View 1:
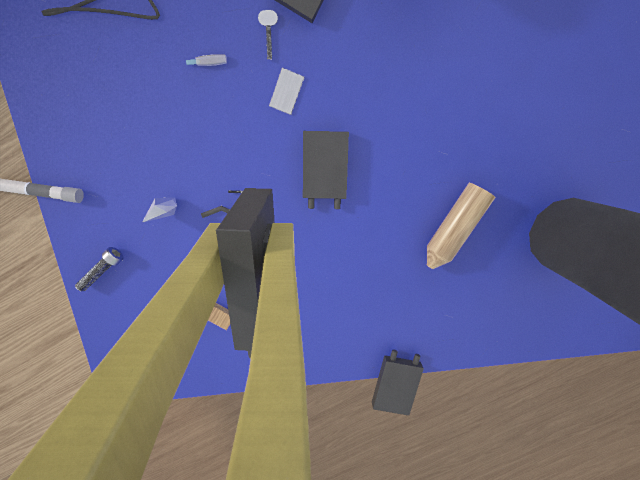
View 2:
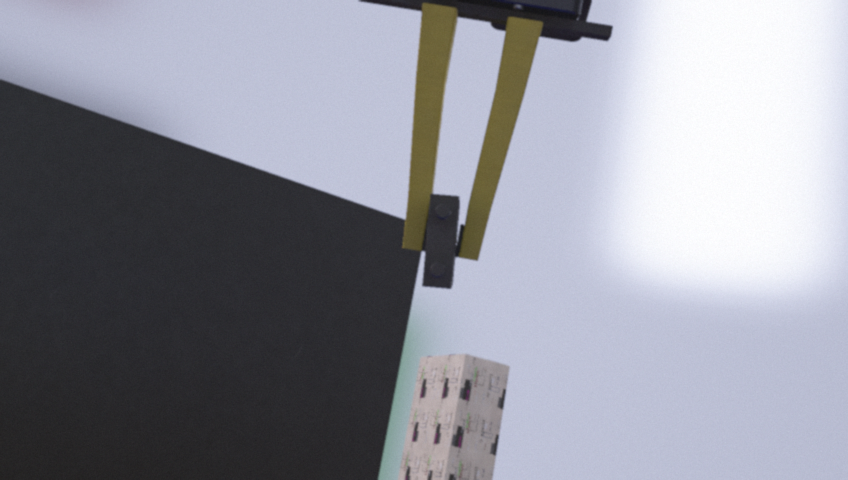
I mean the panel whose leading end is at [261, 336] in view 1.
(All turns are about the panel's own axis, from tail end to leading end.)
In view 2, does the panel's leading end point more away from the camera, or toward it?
Toward
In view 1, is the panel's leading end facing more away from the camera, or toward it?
Away
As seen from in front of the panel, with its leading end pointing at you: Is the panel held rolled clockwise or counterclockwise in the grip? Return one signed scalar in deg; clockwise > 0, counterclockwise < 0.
-5
